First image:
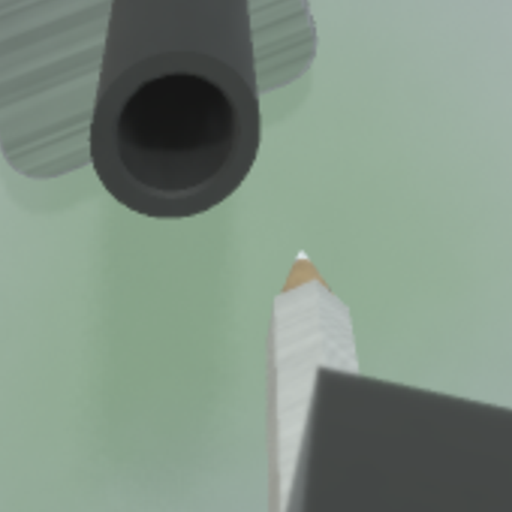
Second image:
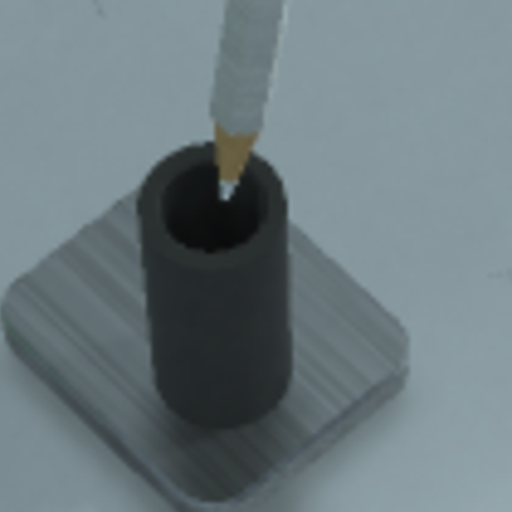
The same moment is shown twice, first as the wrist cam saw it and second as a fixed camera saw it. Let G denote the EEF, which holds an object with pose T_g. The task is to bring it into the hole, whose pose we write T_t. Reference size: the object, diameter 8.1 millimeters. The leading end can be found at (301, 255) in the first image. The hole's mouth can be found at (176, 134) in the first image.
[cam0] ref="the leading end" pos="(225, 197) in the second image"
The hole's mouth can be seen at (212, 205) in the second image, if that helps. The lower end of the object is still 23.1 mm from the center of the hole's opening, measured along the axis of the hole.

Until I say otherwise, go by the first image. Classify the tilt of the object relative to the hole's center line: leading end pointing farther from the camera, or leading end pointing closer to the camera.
Farther
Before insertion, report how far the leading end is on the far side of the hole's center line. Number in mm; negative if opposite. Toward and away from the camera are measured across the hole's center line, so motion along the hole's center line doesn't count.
3.7
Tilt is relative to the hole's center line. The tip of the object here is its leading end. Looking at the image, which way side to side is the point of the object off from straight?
Right
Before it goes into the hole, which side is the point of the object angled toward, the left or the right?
It's angled toward the right.
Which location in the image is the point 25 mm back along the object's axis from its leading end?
(310, 366)
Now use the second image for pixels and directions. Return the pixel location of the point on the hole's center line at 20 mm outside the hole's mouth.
(206, 123)
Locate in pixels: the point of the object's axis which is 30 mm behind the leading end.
(251, 43)
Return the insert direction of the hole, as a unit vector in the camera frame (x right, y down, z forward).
[0.01, 0.43, 0.90]
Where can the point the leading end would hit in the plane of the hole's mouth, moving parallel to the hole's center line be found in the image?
(230, 290)
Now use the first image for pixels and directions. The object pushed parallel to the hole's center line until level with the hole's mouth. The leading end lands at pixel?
(286, 150)
